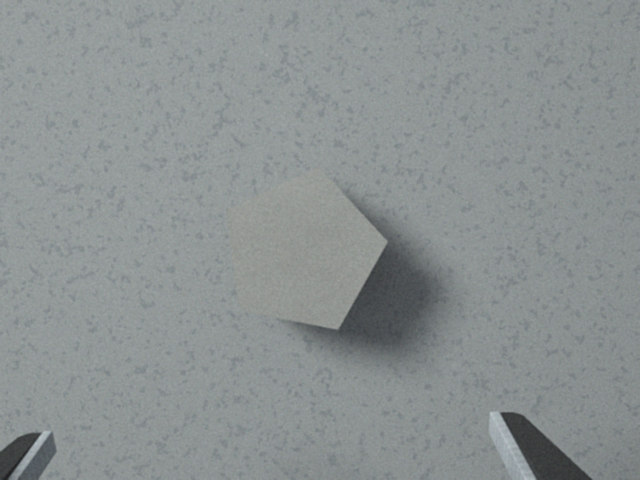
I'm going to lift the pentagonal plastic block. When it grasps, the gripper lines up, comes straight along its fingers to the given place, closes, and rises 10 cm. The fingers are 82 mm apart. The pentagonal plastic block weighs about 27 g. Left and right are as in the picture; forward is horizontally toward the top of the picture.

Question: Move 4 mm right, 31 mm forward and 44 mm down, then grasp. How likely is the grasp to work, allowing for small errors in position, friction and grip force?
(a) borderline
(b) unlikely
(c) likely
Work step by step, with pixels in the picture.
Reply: Open fingertips: (147, 260) and (453, 247)
Their height above the table: 17 mm
Way in: clear.
The fingers overlap it by 11 mm from their tips.
Width at the pads: 37 mm
Once gripped, the pads press on it about 20° from head-on.
Weight: about 27 g
Center of mass: (303, 248)
The pads can hold that.
Answer: c
